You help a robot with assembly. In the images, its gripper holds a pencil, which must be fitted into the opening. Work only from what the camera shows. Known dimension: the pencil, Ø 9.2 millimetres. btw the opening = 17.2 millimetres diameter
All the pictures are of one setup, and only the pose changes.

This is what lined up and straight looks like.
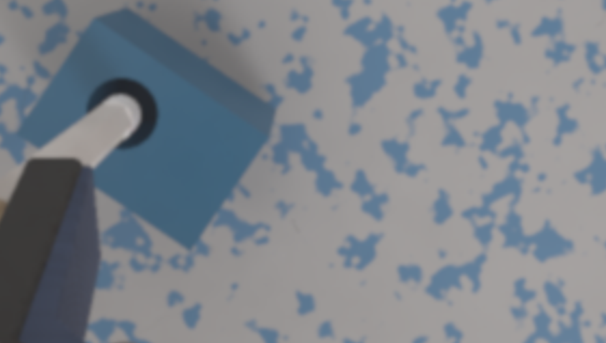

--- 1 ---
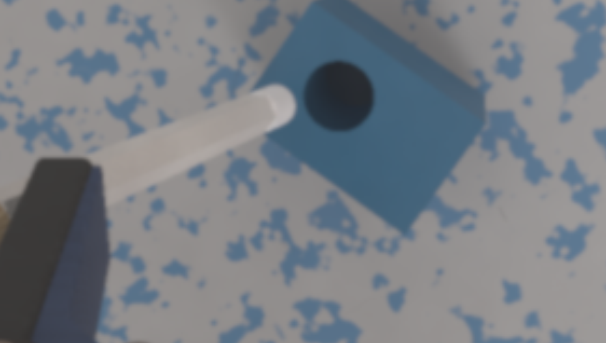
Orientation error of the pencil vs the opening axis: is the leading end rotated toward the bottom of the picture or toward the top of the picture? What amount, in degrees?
Up, 1°

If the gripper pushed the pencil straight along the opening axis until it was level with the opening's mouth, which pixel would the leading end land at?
[286, 96]

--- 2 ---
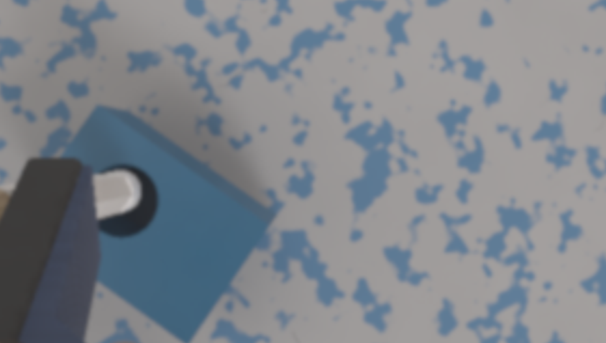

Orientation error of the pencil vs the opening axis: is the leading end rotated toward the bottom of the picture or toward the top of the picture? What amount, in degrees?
0°

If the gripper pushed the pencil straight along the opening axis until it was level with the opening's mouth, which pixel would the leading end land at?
[121, 191]

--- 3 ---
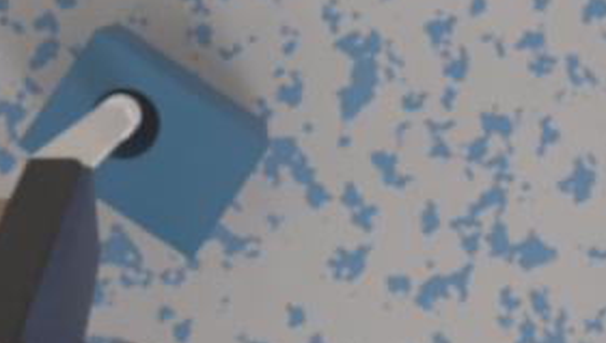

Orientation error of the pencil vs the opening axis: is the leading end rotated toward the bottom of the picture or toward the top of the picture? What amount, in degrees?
Up, 2°

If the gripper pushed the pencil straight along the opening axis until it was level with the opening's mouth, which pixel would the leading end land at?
[122, 112]

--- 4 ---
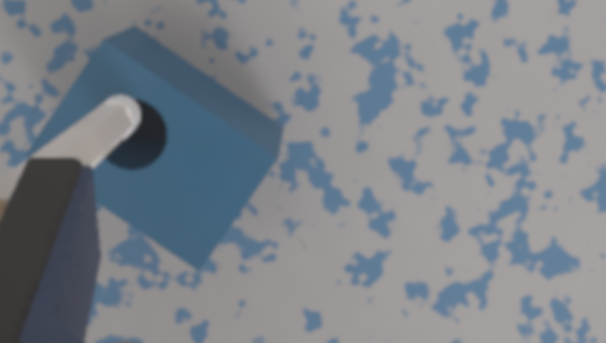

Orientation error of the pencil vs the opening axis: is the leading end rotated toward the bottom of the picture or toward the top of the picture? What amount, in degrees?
0°

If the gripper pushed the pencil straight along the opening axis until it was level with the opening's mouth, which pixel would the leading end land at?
[122, 113]

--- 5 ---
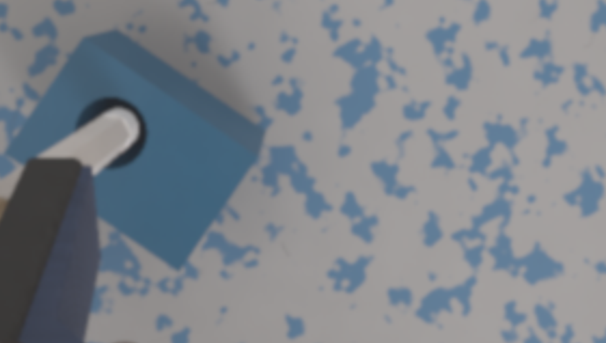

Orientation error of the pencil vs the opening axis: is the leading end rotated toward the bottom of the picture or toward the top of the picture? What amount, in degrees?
0°

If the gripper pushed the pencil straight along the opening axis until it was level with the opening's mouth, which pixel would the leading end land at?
[119, 127]

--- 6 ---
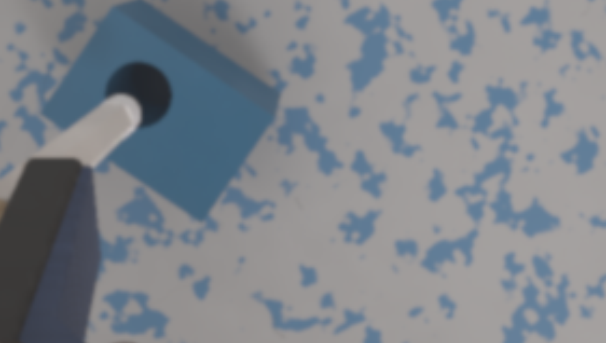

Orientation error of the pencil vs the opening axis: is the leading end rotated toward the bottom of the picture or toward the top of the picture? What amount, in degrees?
0°

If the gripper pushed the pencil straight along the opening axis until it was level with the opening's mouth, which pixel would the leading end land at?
[136, 101]

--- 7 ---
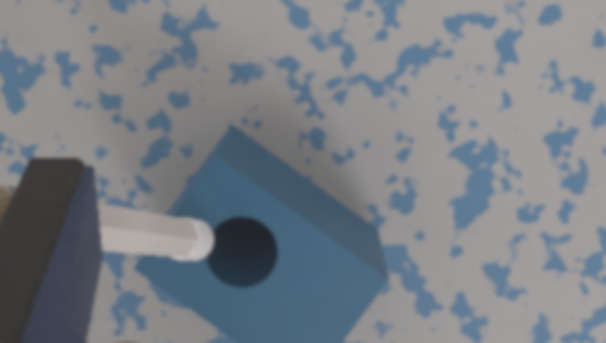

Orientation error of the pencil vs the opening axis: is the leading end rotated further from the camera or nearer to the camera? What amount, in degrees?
Further, 14°

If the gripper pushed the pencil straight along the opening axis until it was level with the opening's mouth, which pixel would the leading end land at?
[196, 236]
